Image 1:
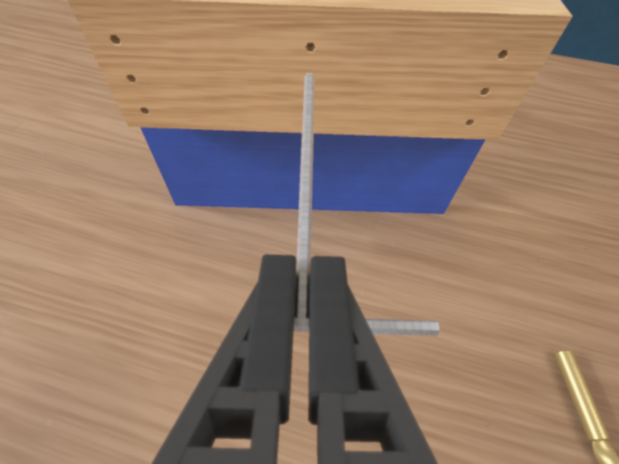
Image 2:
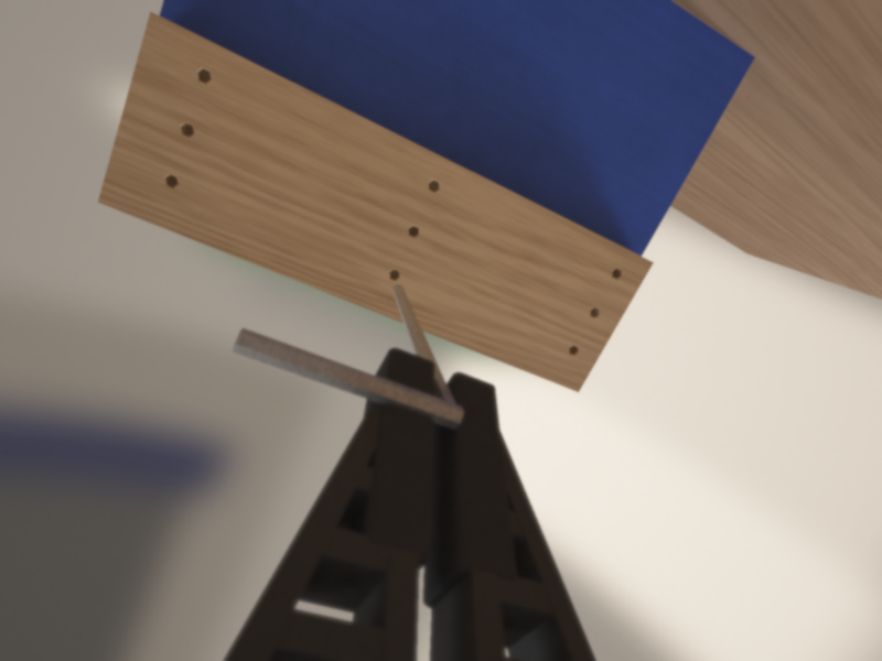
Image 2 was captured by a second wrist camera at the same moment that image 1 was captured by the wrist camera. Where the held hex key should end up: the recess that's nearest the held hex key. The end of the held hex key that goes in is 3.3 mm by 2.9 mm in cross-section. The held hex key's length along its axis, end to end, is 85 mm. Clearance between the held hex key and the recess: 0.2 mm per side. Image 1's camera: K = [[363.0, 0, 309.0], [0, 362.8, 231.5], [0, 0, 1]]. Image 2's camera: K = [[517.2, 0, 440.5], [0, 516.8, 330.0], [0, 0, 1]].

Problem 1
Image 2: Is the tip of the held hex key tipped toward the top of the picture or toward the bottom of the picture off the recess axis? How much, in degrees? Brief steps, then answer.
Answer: Tip at (397, 289)
50 mm back along its center line: (418, 341)
If it were straight, that would be at (413, 353)
The difference has a component of 11.2 px toward the top of the picture
At about 4.68 px/mm, that's 11.2 / 4.68 = 2.4 mm
Its rear end leans asin(2.4 / 50) = 3° that way, so its tip points toward the bottom of the picture
So: down, 3°
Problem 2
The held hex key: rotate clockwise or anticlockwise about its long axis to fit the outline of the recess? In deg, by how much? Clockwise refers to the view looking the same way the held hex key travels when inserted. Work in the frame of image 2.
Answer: 0°
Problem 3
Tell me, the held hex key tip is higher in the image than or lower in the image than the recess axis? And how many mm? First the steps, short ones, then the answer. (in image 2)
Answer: Tip at (397, 289), recess at (394, 274)
Gap along the axis ≈ 17.6 mm
Pushed straight in, it lands at (394, 275)
Its miss has a component of 0.3 px toward the bottom of the picture
Scale that way ≈ 3.04 px/mm
Offset = 0.3 / 3.04 = 0.1 mm
So: lower, 0.1 mm
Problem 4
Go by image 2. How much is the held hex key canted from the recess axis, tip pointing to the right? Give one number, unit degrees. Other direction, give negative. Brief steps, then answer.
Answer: Tip at (397, 289)
50 mm back along its center line: (418, 341)
If it were straight, that would be at (413, 353)
The difference has a component of 5.9 px to the right
At about 5.02 px/mm, that's 5.9 / 5.02 = 1.2 mm
Its rear end leans asin(1.2 / 50) = 1° that way, so its tip points to the left
So: -1
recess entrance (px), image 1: (310, 47)
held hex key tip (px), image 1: (309, 76)
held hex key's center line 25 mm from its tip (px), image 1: (307, 130)
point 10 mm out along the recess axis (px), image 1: (310, 63)
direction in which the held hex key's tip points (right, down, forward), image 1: [0.02, -0.86, 0.51]
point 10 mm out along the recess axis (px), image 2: (396, 282)
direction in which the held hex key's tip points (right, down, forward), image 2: [-0.16, -0.28, 0.95]
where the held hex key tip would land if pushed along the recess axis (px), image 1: (310, 47)
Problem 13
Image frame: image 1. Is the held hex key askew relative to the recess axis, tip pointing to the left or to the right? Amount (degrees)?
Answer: 0°
